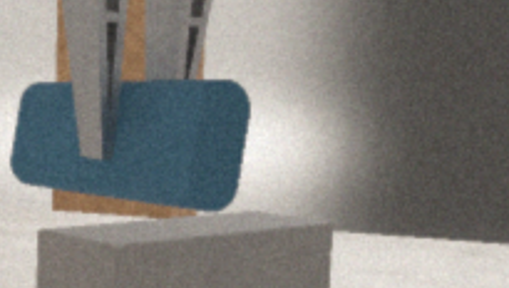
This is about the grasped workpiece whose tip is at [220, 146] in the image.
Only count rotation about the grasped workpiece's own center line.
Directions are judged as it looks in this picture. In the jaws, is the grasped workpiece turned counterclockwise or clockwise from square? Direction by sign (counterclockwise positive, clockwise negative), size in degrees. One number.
-10

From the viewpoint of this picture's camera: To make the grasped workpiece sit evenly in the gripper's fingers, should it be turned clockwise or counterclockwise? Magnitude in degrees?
counterclockwise, 10°

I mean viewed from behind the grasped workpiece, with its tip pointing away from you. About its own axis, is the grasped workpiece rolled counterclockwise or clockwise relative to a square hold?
counterclockwise

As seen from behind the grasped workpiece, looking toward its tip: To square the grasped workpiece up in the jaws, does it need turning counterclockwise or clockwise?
clockwise
